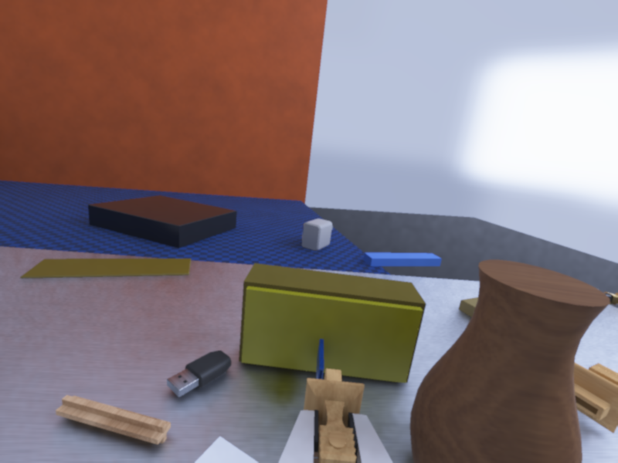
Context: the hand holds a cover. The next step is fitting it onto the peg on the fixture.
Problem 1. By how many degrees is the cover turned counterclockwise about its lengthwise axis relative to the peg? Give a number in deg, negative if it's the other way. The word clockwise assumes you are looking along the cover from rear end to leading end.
1

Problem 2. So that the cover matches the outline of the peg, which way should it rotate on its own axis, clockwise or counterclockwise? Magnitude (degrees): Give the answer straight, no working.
Clockwise, 1°

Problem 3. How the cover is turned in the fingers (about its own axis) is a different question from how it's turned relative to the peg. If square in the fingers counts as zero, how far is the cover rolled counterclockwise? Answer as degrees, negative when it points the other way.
-3
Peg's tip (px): (319, 381)
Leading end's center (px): (331, 385)
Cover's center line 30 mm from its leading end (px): (333, 438)
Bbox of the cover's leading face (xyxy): [321, 368, 340, 402]
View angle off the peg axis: 41°
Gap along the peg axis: 2.3 mm
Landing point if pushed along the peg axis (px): (330, 382)
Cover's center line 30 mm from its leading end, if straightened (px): (332, 437)
